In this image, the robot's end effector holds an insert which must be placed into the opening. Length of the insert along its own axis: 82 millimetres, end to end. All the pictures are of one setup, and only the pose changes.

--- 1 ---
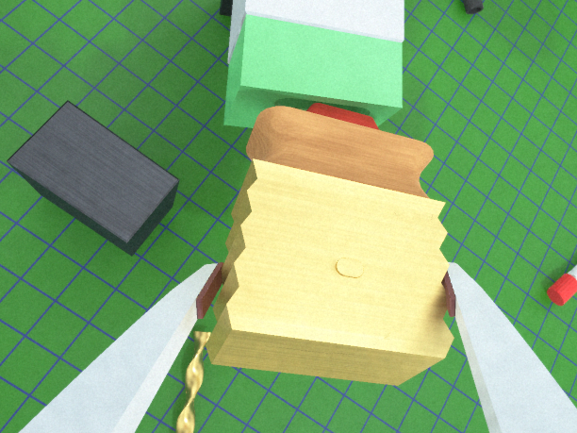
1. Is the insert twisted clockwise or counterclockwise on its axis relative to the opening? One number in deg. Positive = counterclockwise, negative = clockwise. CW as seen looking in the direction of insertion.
0
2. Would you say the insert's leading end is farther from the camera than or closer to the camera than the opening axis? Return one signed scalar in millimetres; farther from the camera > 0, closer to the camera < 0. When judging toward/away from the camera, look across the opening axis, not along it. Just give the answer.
-1.4
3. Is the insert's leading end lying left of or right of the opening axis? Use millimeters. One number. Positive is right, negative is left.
6.8
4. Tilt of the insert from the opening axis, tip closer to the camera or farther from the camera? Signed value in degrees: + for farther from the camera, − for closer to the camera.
21
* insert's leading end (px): (342, 114)
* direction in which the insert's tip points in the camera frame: [0.01, -0.80, 0.60]

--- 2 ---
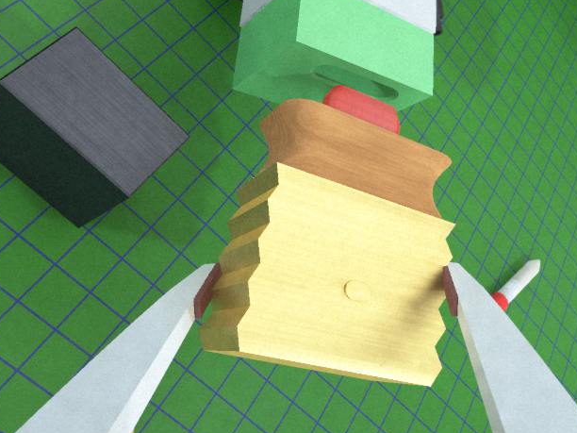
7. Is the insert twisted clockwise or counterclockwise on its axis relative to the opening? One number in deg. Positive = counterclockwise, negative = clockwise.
7
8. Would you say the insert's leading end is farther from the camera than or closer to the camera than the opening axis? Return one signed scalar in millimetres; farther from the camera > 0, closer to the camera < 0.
-4.9
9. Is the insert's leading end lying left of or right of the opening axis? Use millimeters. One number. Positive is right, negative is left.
3.4
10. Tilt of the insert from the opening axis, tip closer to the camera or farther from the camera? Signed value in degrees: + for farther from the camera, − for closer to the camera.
4
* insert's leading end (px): (365, 99)
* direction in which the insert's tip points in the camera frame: [0.14, -0.90, 0.41]

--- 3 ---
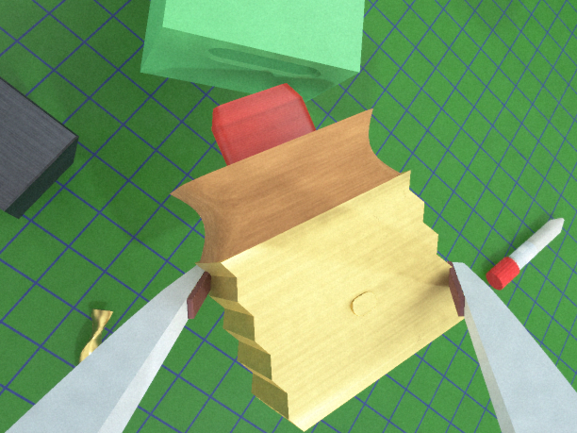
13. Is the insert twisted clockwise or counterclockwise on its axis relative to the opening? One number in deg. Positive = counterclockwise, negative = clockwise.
1
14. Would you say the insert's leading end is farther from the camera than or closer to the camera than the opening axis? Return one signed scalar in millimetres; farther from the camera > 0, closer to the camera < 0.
-0.5
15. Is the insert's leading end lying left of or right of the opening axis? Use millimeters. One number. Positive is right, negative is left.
-2.8
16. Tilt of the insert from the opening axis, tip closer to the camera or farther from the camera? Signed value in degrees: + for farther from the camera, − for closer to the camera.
-6
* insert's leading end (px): (251, 96)
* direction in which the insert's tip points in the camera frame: [-0.39, -0.92, -0.02]

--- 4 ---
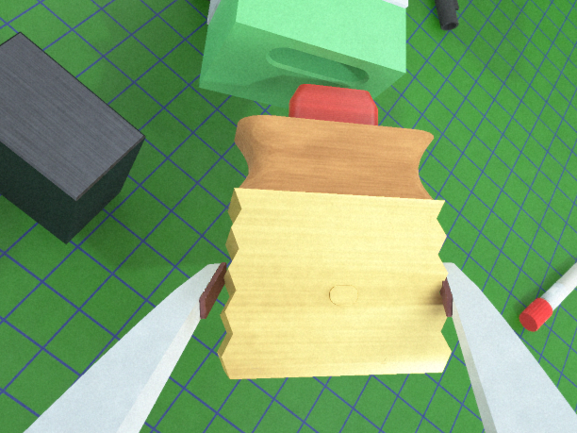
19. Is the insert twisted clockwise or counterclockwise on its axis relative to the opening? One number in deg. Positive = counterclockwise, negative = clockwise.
12
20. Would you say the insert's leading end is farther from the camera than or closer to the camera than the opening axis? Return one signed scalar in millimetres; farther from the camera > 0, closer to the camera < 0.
2.9
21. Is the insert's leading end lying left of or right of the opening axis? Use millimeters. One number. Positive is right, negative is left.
5.3
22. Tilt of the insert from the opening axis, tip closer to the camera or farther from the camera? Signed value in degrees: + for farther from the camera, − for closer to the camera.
-4
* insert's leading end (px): (334, 90)
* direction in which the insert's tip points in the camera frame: [-0.01, -0.95, 0.31]

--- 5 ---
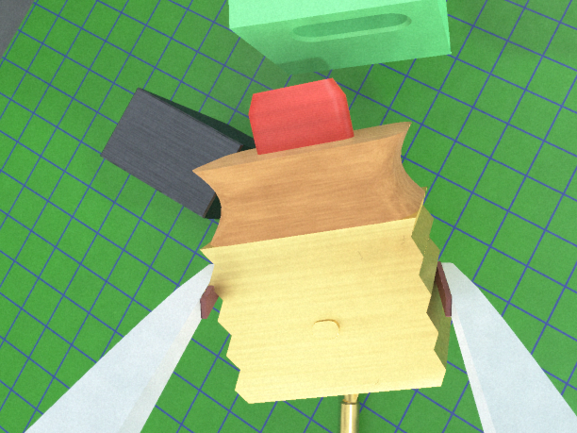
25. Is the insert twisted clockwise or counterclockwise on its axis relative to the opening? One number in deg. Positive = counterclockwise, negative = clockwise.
1
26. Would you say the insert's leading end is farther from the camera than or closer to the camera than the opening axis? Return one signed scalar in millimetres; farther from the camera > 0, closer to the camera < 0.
4.2
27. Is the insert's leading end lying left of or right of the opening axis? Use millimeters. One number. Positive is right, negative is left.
-16.4
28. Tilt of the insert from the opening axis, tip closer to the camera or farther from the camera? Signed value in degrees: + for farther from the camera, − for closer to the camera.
-17
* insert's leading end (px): (292, 85)
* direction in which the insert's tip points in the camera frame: [-0.20, -0.97, -0.13]

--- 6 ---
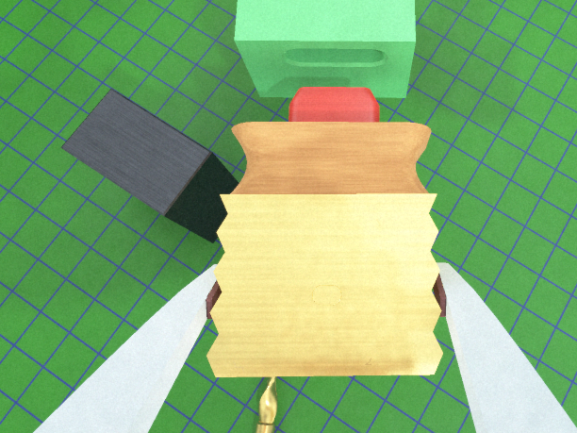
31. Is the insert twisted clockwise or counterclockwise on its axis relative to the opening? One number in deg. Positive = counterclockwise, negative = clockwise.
0
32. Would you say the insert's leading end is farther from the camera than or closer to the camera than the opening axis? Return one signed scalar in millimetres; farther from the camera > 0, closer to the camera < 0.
0.0
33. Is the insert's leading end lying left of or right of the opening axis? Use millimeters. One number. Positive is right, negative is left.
0.0
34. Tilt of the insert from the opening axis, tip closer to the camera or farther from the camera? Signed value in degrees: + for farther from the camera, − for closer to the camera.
0
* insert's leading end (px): (334, 90)
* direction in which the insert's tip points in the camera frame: [-0.01, -0.95, 0.31]

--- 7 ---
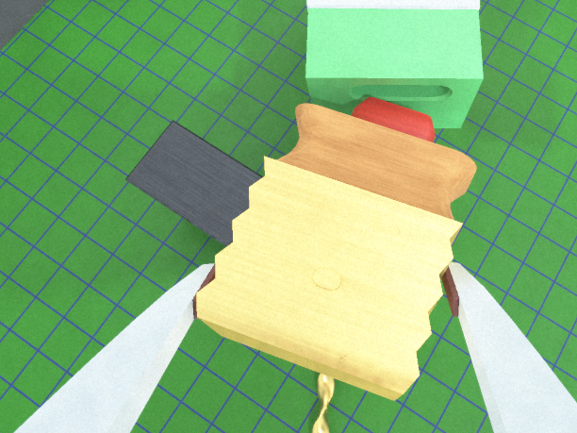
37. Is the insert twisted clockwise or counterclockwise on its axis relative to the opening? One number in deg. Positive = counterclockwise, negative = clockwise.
0
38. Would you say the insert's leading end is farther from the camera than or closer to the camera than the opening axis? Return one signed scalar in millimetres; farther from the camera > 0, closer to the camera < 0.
3.2
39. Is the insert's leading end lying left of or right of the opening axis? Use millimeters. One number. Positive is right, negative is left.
-0.6
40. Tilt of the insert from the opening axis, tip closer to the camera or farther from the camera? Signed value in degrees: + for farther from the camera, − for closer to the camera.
10
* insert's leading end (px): (398, 110)
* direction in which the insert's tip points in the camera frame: [0.32, -0.83, 0.45]

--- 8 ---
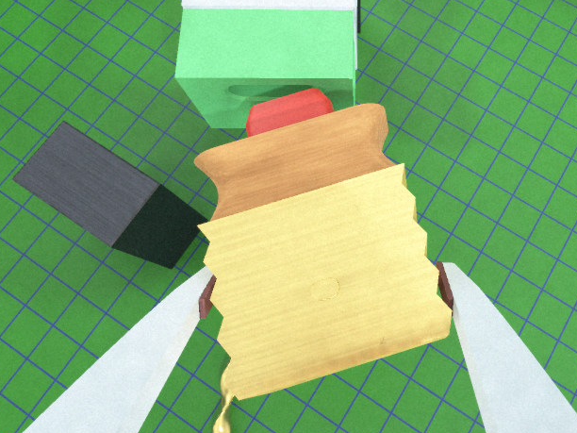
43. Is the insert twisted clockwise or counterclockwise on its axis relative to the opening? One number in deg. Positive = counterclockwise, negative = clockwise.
6
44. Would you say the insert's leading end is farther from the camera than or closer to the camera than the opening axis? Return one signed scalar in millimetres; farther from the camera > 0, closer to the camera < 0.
-4.7
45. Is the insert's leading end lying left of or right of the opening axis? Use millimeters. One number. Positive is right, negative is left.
2.7
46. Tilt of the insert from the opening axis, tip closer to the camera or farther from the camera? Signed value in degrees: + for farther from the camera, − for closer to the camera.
6
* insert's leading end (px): (285, 100)
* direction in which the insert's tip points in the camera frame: [-0.28, -0.89, 0.36]
